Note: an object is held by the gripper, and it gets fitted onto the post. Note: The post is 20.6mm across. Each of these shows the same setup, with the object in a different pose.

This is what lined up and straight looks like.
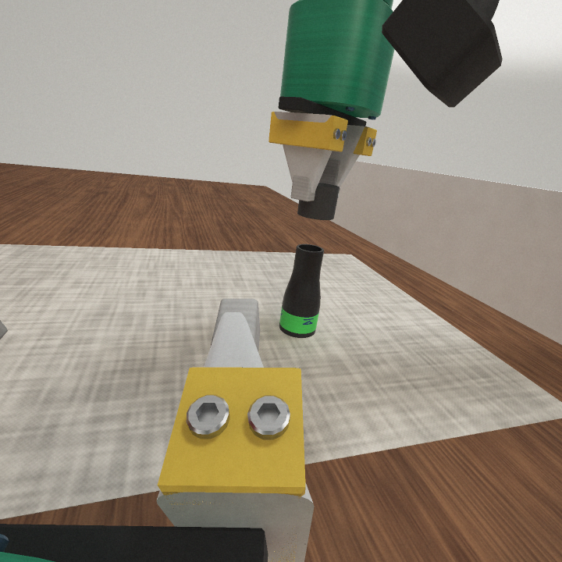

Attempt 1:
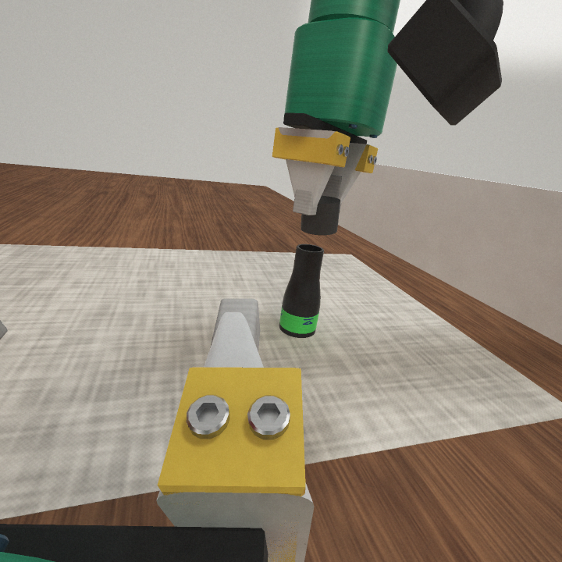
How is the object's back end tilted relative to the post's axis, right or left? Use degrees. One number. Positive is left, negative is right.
4.7
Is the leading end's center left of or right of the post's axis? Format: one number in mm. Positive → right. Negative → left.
4.0

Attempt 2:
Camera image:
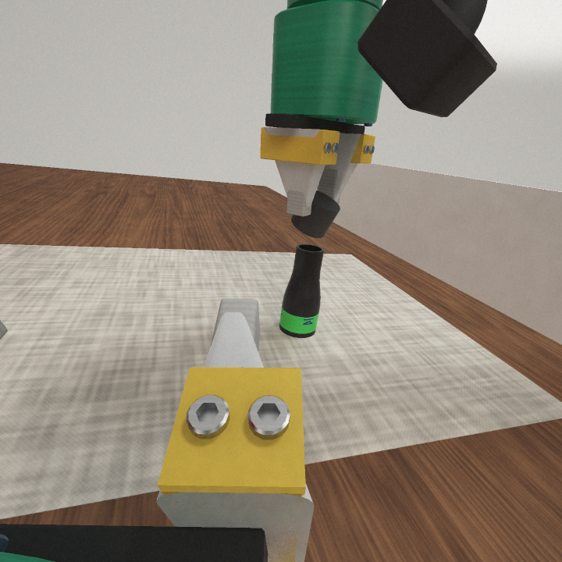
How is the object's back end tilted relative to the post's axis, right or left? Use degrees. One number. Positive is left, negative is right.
-19.2
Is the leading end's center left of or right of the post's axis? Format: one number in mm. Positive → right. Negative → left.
-4.2

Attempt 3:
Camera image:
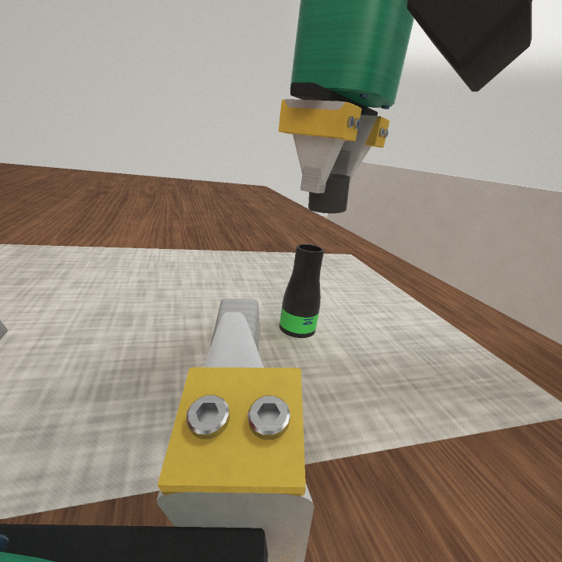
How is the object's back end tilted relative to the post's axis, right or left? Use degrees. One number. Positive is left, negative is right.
4.9
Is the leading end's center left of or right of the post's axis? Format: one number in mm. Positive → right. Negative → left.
7.2

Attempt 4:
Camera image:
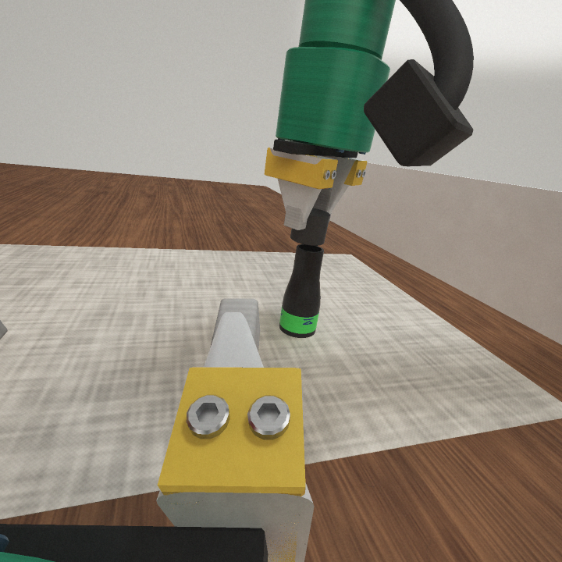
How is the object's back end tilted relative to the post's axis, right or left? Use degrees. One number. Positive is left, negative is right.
-1.9
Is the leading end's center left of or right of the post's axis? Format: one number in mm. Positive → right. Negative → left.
-3.3

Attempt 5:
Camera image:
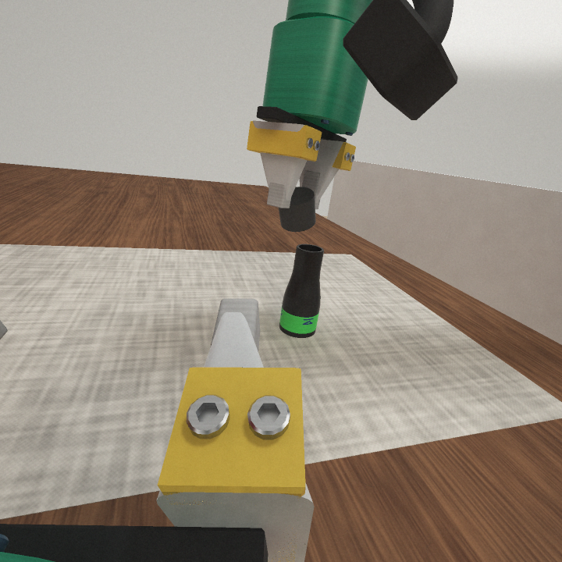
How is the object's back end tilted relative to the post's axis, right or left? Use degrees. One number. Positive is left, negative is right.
11.4
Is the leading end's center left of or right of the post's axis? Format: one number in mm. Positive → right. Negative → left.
-11.7

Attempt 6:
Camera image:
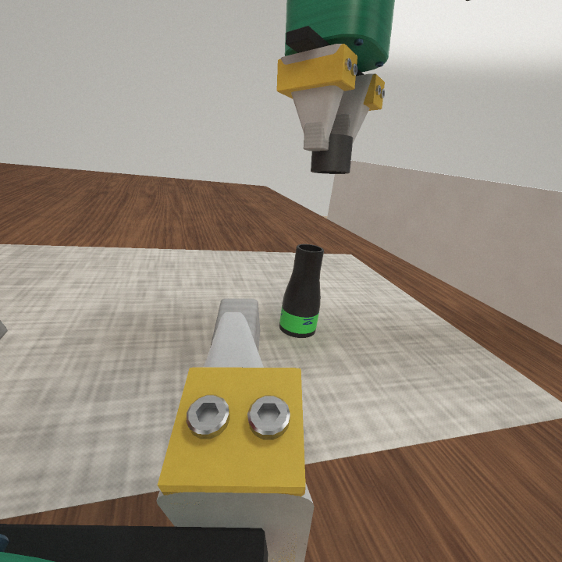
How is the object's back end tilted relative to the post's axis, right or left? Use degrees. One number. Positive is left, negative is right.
5.4
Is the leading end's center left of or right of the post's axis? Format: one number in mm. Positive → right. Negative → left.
5.0

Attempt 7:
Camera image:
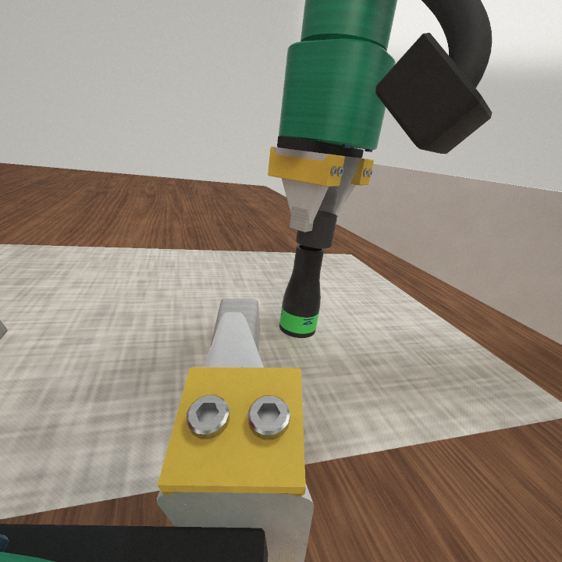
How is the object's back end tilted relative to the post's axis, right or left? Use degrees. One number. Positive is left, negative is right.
0.0
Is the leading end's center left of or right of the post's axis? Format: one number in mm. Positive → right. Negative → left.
1.9
